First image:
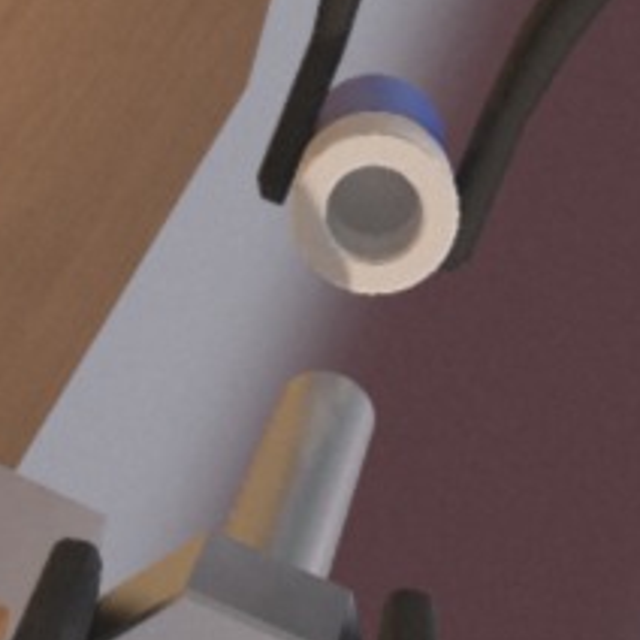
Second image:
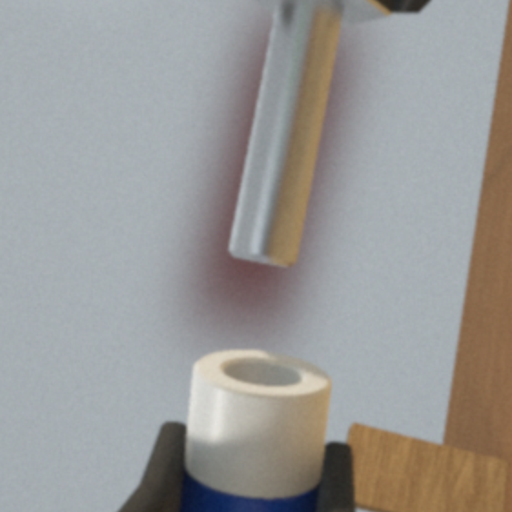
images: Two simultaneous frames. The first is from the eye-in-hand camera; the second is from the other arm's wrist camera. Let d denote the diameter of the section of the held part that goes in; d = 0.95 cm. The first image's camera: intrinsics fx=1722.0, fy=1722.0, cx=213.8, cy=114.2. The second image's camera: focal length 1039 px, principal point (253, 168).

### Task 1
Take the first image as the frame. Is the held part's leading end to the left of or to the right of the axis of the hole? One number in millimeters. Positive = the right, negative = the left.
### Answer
-4

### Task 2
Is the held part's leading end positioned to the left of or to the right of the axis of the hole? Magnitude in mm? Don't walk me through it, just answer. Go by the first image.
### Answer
left, 4 mm

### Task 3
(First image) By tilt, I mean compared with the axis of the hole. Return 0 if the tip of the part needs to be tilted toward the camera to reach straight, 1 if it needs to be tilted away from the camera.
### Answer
1

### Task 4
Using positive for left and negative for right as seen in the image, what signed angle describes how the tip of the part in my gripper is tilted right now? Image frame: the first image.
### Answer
-8°

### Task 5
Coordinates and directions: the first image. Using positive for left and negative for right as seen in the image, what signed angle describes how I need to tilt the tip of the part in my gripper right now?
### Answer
8°

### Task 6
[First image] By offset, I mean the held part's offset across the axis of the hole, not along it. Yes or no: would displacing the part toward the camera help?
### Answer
Yes
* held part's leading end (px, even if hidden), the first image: (326, 410)
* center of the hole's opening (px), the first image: (373, 213)
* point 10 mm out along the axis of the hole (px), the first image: (374, 236)
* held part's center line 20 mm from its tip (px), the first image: (285, 525)
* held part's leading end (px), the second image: (261, 261)
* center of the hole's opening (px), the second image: (263, 371)
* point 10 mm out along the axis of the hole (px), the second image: (271, 292)
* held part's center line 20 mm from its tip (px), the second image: (288, 121)
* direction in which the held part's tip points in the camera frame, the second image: [-0.19, 0.98, -0.11]
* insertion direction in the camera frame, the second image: [-0.10, 0.99, 0.13]
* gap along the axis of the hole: 10 mm
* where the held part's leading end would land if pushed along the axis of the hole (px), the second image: (254, 328)
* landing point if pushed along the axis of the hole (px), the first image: (329, 379)
